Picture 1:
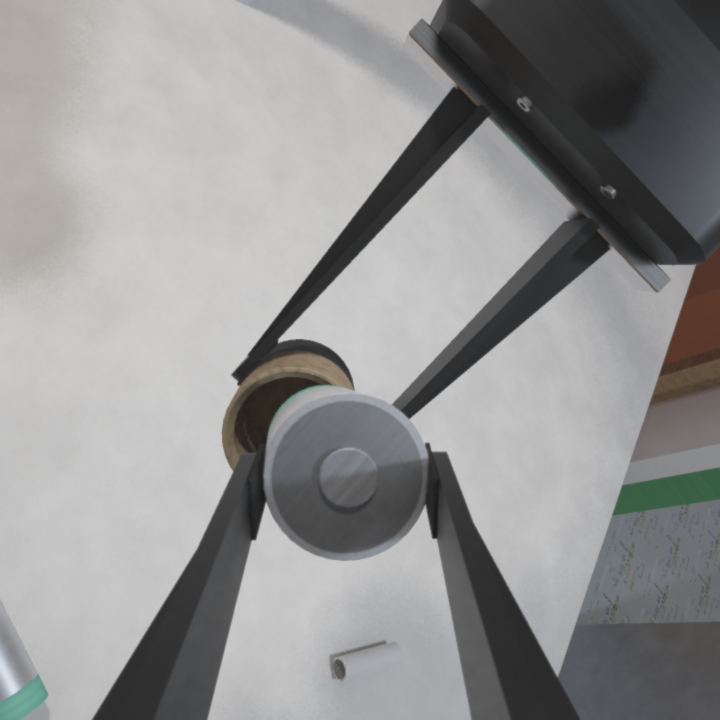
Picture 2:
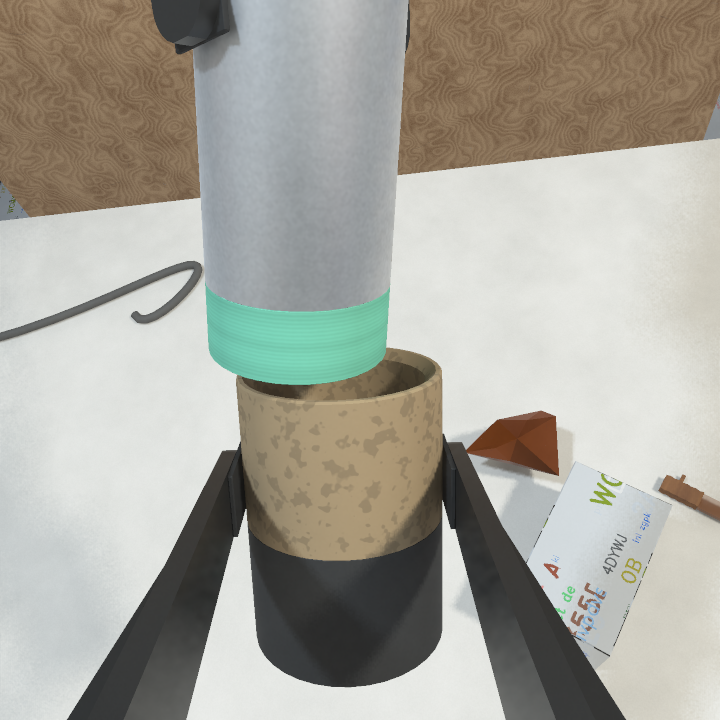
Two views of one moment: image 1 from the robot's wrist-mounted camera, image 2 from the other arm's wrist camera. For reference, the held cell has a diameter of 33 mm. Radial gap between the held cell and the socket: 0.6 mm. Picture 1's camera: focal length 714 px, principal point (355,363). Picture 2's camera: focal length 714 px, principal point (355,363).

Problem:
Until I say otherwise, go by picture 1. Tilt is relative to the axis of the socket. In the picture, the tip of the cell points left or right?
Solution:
left

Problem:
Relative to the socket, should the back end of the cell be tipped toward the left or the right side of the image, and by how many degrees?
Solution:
Toward the left side, 3 degrees

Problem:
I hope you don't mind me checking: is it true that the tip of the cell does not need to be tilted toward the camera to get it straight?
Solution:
No

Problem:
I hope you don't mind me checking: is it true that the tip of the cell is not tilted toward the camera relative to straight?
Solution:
Yes

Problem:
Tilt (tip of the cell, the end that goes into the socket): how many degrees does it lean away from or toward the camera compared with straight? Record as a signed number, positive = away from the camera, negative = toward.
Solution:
10°

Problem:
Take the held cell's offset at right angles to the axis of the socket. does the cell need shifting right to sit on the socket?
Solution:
no
